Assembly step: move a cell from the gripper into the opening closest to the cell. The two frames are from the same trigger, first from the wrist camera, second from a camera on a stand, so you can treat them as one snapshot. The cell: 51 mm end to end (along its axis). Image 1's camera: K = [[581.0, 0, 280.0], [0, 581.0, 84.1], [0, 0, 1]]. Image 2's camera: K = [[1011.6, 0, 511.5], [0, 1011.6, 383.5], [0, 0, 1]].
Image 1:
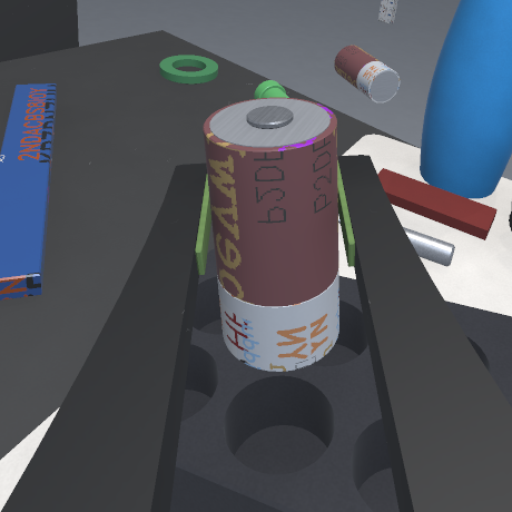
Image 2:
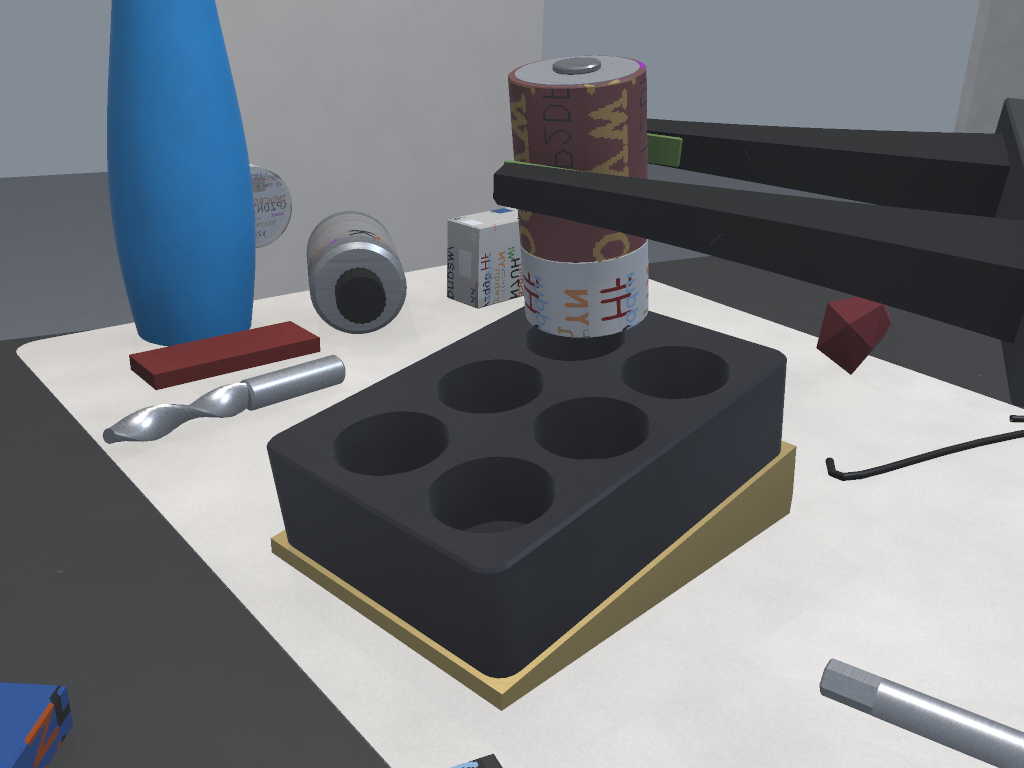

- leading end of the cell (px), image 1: (281, 326)
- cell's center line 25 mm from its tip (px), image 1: (275, 230)
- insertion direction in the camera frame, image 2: [0.07, 0.87, 0.49]
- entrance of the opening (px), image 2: (590, 426)
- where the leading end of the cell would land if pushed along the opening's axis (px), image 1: (286, 419)
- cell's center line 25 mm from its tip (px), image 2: (582, 197)
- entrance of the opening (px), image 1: (279, 420)
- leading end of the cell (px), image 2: (586, 311)
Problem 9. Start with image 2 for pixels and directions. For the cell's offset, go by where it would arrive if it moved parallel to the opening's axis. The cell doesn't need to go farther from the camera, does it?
No, it doesn't.
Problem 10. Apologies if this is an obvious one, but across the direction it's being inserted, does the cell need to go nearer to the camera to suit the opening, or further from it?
nearer
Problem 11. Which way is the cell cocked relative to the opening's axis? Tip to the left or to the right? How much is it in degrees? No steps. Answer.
0 degrees
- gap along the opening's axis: 28 mm
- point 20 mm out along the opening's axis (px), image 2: (587, 347)
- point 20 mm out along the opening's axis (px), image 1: (275, 355)
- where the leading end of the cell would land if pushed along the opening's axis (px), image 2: (591, 422)
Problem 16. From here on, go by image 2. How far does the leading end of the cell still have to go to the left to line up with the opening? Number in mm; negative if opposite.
0
